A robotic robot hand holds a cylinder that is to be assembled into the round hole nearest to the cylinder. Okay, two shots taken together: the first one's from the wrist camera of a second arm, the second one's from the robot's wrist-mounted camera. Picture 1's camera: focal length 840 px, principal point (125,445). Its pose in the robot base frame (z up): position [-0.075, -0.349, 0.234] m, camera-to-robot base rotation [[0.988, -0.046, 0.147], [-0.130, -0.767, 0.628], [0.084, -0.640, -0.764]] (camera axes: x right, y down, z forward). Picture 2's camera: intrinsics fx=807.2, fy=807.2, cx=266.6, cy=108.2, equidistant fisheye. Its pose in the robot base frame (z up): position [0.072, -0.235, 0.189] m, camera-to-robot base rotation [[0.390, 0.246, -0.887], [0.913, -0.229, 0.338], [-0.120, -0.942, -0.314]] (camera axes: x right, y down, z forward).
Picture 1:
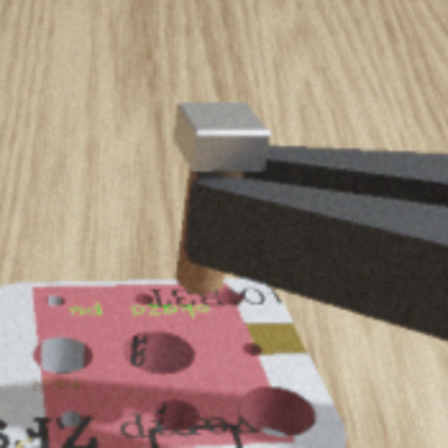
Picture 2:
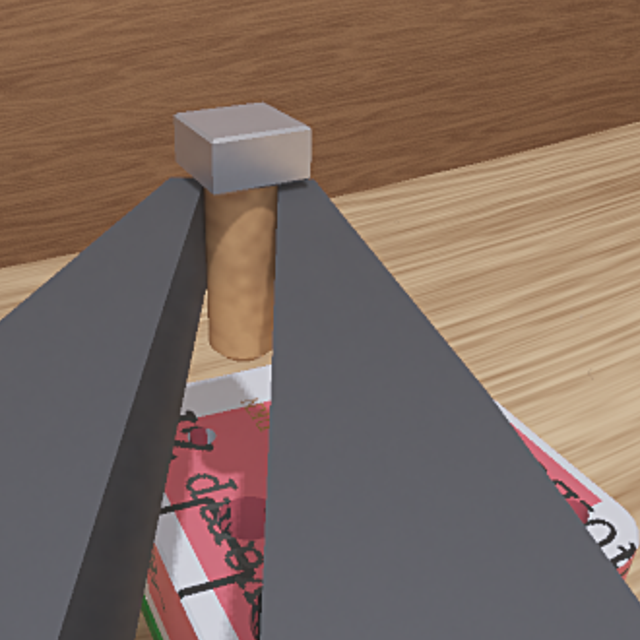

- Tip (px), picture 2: (243,349)
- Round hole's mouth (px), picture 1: (176,414)
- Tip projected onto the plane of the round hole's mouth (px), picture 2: (246,520)
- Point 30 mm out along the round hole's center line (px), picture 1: (190,316)
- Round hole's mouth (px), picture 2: (249,517)
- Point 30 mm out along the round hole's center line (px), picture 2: (247,389)
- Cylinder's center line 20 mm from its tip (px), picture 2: (241,235)
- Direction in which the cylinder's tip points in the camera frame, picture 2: [0.00, 0.96, 0.27]
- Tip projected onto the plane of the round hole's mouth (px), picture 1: (179,416)
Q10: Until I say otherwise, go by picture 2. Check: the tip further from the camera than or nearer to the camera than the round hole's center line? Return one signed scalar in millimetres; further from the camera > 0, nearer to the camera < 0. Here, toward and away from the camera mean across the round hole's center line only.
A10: -0.9
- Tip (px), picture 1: (198,286)
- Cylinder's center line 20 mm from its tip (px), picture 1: (210,203)
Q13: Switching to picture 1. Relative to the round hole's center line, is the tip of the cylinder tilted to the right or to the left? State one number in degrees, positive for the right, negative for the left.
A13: 0
